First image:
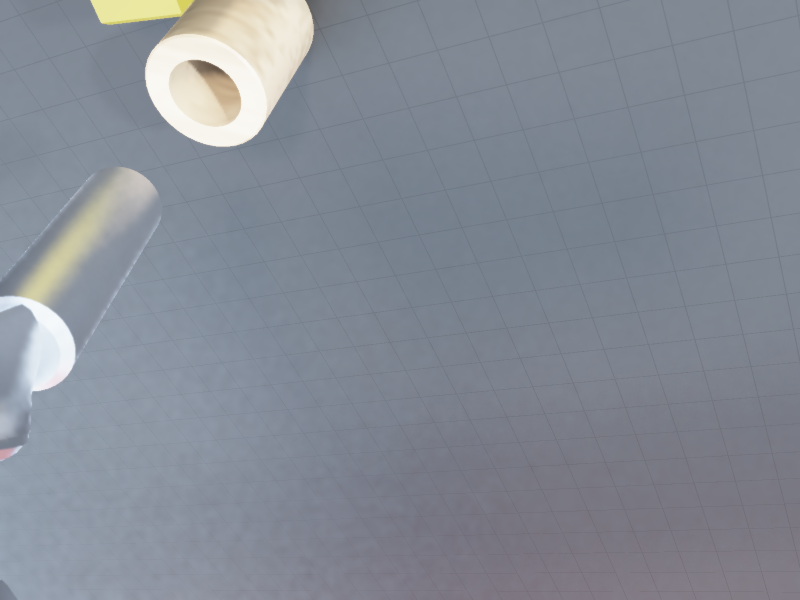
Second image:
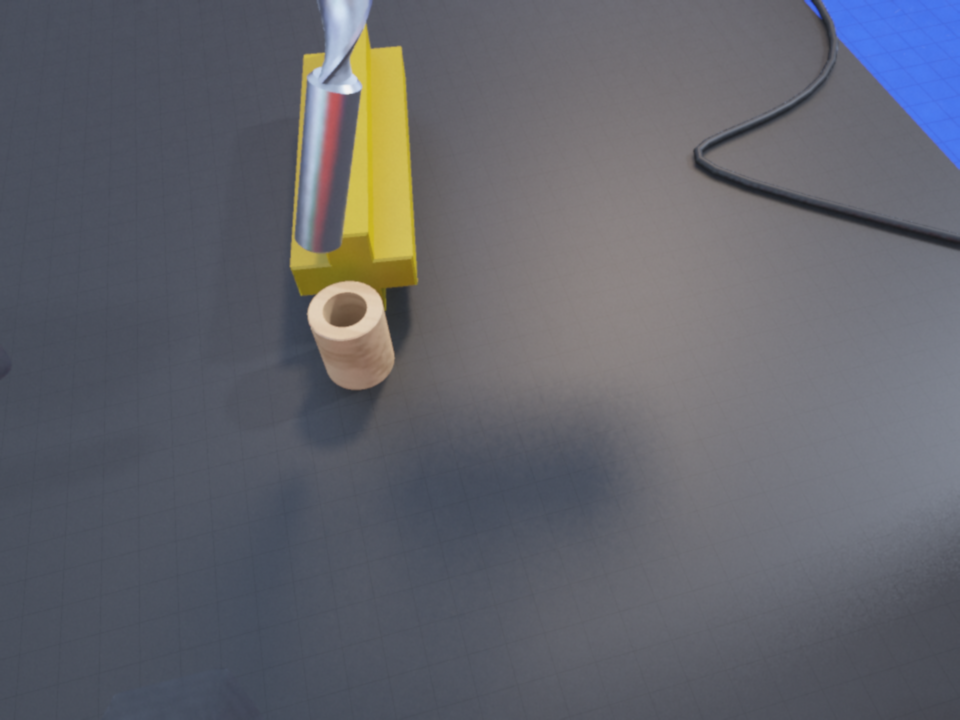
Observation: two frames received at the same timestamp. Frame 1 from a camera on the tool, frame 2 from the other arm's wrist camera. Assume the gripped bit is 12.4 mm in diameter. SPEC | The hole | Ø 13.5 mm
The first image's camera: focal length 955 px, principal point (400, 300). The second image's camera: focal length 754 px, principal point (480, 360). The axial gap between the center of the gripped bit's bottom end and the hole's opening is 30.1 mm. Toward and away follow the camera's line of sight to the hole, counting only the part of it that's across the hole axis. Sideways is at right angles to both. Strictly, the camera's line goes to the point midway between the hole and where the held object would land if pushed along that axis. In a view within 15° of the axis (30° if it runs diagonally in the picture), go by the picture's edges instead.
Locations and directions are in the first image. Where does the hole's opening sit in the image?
(204, 94)
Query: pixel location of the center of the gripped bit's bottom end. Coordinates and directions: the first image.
(123, 202)
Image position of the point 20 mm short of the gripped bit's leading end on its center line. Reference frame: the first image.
(84, 256)
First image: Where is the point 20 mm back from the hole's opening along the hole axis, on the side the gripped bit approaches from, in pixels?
(157, 159)
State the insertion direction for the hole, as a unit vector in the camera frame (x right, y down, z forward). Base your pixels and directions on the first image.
[0.24, -0.68, 0.70]
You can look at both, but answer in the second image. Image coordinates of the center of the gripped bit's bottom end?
(317, 242)
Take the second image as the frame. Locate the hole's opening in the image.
(344, 309)
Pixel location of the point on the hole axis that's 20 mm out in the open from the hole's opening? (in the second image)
(331, 265)
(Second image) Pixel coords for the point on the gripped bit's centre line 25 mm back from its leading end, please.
(326, 157)
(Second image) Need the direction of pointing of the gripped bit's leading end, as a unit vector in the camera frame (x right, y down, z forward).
[-0.22, 0.74, 0.64]
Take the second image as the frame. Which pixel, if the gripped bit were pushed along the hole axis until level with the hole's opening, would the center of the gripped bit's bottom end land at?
(339, 312)
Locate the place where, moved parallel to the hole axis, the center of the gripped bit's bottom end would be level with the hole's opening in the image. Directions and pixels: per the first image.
(198, 98)
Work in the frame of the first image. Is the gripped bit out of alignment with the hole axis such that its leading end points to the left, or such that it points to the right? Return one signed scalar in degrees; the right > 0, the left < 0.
0
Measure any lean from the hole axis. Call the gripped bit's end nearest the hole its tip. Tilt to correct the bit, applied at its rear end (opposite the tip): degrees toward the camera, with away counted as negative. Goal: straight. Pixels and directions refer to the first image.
-21°
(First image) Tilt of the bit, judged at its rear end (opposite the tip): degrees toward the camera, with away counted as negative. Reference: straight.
21°
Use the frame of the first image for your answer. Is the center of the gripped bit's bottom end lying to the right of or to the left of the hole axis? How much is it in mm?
0 mm
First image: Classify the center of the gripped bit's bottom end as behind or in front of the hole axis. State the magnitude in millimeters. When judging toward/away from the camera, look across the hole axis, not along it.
2 mm behind
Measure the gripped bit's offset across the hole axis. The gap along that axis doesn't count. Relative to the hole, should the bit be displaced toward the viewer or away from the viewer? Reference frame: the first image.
Toward the viewer
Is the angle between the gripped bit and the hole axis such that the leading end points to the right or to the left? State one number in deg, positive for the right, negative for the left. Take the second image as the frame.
-19
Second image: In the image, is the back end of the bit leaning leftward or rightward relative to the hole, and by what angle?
Rightward, 19°
